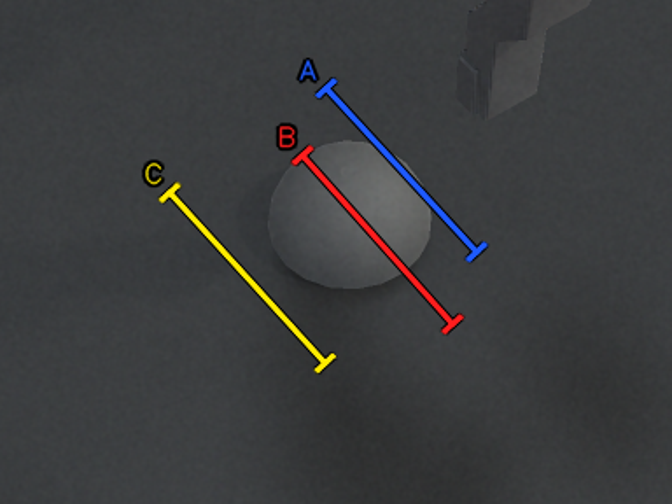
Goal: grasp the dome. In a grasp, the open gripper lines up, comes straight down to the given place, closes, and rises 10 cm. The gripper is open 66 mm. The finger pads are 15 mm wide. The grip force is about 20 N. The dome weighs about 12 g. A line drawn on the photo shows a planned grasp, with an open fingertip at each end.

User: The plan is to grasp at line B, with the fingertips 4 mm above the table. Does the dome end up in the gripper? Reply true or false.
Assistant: true
